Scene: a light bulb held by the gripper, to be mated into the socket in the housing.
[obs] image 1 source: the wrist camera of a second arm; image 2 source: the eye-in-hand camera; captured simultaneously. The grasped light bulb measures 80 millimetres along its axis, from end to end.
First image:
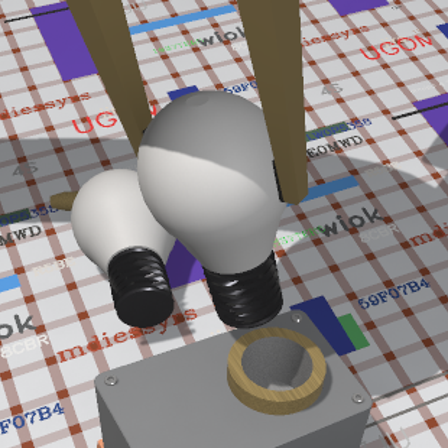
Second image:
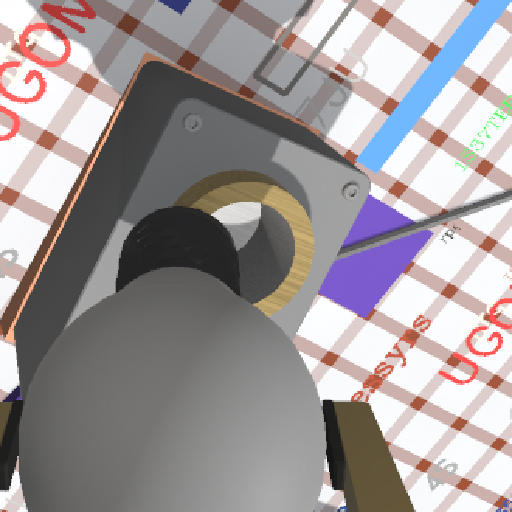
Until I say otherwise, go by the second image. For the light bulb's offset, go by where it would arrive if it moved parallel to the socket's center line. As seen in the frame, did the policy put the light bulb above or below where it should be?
Above
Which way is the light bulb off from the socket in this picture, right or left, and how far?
Left, 18 mm
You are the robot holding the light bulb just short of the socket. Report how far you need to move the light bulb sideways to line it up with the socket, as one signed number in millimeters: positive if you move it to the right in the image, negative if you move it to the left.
+18 mm
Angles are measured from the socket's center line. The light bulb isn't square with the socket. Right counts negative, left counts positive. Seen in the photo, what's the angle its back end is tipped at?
14.4°
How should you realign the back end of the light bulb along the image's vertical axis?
Tilt it up
